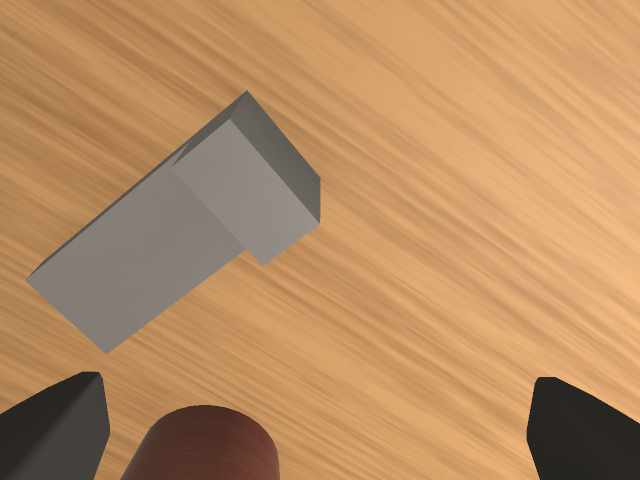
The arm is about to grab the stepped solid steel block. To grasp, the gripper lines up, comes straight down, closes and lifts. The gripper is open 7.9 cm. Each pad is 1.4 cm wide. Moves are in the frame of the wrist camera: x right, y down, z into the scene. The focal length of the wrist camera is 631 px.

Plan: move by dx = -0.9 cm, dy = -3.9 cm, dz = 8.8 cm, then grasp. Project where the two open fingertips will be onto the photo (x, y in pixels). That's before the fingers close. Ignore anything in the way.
(170, 214) and (412, 217)

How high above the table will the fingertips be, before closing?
2.4 cm

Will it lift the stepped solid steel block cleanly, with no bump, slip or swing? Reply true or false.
false

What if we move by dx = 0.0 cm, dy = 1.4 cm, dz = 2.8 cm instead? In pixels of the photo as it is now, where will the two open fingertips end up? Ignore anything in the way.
(147, 432) and (490, 436)

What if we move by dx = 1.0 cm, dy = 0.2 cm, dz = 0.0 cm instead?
(162, 415) and (586, 420)
